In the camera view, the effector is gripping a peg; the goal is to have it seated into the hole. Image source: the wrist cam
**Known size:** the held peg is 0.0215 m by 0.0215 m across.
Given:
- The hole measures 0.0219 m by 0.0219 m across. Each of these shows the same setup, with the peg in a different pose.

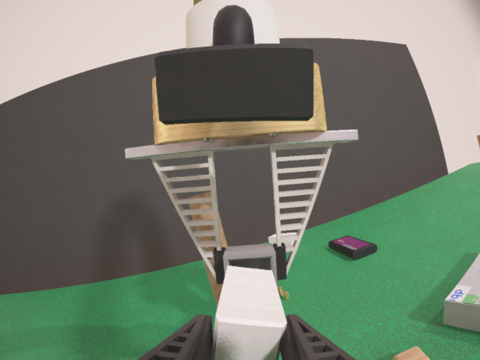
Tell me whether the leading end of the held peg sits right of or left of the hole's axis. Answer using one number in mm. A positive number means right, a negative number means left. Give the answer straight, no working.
-2.1

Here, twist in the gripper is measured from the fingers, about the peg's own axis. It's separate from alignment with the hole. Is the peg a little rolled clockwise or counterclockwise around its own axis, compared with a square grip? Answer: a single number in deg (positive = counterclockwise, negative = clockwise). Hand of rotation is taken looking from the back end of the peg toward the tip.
-7

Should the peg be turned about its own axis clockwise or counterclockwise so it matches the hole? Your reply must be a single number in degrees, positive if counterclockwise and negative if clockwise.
11

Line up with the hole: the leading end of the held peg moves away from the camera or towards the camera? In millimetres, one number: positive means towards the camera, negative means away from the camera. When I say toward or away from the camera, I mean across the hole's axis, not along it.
0.7

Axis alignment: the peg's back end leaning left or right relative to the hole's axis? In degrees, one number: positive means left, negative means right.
0

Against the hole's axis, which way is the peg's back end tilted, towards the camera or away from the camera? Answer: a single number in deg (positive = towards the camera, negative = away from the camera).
-1

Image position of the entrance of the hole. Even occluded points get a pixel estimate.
(251, 279)

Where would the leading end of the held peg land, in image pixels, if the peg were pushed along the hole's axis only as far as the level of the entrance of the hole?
(247, 280)

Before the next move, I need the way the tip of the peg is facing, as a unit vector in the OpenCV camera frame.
[0.03, 0.01, 1.00]

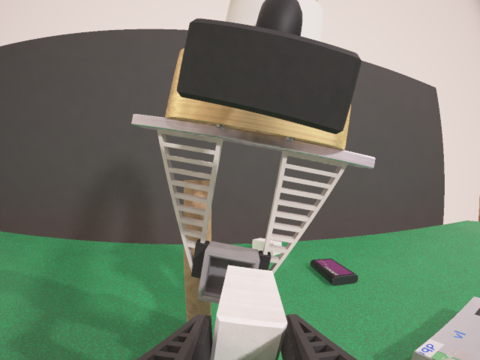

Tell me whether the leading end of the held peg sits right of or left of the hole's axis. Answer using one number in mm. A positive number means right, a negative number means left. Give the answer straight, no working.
9.8

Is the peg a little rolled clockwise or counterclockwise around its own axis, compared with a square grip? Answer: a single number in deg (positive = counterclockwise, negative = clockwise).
-8

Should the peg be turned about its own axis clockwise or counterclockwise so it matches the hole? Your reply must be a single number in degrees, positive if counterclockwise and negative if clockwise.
-2

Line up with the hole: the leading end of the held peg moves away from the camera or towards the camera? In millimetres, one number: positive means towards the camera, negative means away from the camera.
1.5

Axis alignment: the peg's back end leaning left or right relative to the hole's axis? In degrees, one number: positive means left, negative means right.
0

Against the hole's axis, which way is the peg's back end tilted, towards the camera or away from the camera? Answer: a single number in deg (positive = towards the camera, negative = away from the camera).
0

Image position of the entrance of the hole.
(227, 281)

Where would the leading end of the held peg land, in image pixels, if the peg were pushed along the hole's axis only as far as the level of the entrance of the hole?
(247, 285)

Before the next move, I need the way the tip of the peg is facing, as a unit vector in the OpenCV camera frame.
[0.03, 0.01, 1.00]

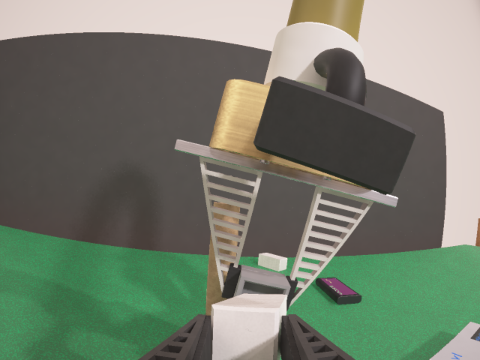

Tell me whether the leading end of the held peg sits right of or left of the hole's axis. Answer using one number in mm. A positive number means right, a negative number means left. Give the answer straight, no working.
1.9

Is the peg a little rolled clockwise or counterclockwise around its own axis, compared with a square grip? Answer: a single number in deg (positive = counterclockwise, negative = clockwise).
-2

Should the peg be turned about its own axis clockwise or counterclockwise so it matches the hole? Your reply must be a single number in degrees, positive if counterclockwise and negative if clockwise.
-15

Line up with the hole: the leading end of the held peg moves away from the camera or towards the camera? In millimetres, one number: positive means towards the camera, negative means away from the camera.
0.6

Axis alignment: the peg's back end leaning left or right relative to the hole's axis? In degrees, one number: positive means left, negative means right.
9

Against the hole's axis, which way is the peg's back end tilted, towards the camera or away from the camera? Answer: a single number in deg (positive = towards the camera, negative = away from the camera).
19

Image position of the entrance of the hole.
(259, 304)

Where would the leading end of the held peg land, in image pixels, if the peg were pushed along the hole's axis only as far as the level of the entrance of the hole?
(263, 304)

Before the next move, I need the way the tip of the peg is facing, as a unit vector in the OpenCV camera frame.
[0.22, 0.34, 0.91]

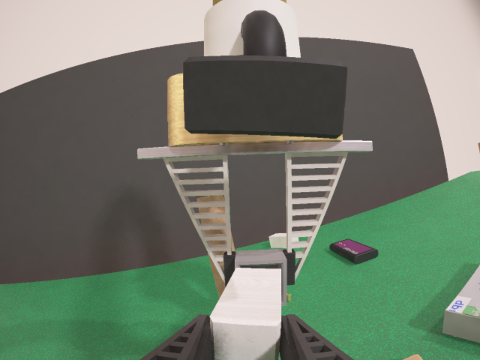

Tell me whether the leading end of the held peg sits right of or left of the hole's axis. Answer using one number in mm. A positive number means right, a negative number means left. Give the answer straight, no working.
-1.6

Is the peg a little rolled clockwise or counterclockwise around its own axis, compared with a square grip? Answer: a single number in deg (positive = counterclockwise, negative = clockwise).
0

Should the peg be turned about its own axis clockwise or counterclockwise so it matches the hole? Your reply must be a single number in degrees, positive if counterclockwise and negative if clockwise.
2

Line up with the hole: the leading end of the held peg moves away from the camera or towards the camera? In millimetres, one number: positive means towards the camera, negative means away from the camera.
-3.1

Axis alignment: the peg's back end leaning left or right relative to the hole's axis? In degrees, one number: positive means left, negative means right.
7

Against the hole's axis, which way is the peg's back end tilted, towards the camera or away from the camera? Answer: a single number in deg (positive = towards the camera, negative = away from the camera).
1

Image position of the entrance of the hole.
(261, 284)

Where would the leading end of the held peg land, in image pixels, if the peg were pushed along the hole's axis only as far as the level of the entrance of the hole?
(257, 280)

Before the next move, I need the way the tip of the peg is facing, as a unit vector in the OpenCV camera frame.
[0.15, 0.02, 0.99]
